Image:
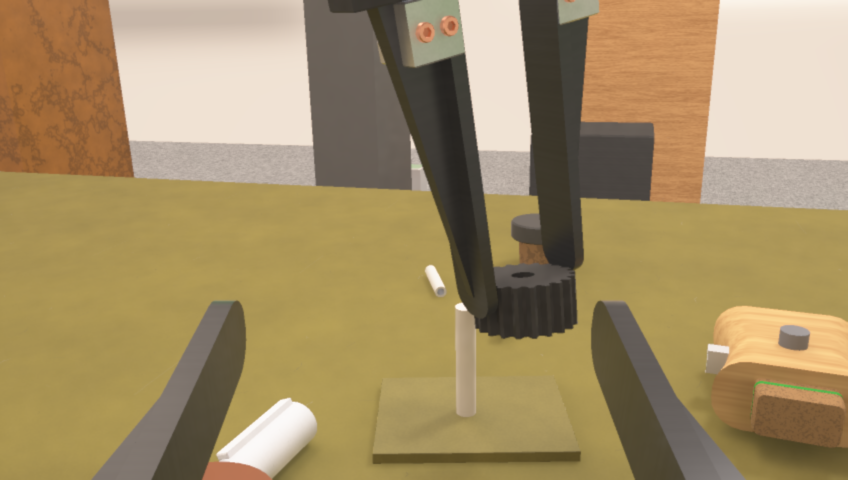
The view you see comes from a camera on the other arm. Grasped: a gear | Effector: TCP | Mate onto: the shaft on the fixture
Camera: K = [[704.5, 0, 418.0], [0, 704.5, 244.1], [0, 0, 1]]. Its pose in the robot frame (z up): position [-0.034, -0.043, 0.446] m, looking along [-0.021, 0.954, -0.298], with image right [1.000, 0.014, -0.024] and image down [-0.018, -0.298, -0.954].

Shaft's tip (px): (465, 306)
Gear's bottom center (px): (525, 322)
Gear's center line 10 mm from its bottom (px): (523, 295)
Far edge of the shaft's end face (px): (466, 302)
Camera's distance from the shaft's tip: 27.8 cm
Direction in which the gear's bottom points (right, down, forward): [0.09, 0.98, 0.19]
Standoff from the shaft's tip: 4.8 mm
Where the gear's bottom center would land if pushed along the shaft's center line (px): (525, 335)

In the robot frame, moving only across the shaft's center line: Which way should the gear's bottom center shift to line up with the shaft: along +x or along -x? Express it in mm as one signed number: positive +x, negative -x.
-19.8

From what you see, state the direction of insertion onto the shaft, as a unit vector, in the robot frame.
[0.00, 0.00, -1.00]

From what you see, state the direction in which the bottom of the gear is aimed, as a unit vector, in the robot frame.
[0.07, -0.11, -0.99]

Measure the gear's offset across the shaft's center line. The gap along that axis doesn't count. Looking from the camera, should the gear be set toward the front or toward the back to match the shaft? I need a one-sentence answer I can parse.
It should be set toward the back.

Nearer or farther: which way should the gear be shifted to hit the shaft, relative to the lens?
Farther

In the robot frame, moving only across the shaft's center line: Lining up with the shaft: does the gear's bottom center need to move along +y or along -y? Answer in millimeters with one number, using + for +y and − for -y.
27.3

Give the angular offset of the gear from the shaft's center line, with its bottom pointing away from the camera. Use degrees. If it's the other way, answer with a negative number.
-6.1

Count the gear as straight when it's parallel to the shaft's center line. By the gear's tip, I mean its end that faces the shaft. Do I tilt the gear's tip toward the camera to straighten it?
No.

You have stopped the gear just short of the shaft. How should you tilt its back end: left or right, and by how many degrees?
Right, 4.4°

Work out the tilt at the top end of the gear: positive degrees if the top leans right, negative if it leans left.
-4.4°

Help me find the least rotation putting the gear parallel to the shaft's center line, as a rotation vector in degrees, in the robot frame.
[6, 4, 0]
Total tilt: 7.5°
